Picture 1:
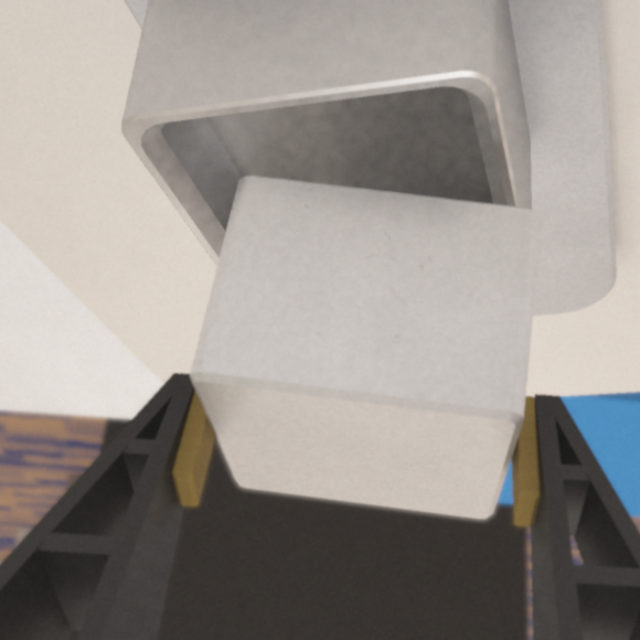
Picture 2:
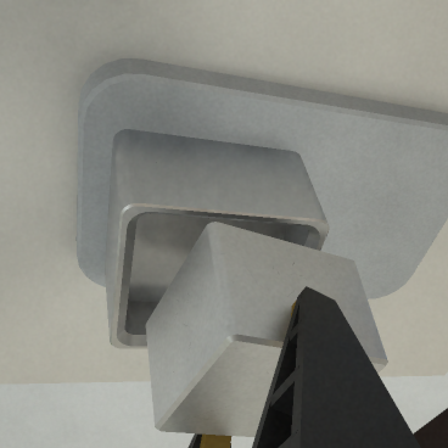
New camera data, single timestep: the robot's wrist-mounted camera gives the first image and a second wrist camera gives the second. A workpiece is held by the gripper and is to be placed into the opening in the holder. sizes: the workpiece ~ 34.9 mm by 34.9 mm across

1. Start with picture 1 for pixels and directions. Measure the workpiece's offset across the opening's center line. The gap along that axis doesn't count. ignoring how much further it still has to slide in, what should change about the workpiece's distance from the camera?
make it closer

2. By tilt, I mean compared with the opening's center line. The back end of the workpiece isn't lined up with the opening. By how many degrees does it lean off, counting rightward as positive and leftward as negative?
-5.1°

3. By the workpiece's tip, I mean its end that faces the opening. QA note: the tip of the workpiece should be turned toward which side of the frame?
Left

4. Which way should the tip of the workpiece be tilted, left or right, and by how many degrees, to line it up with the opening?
Left, 5.1 degrees

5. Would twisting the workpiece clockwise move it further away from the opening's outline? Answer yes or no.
Yes

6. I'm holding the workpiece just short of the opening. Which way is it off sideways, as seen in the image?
Right.
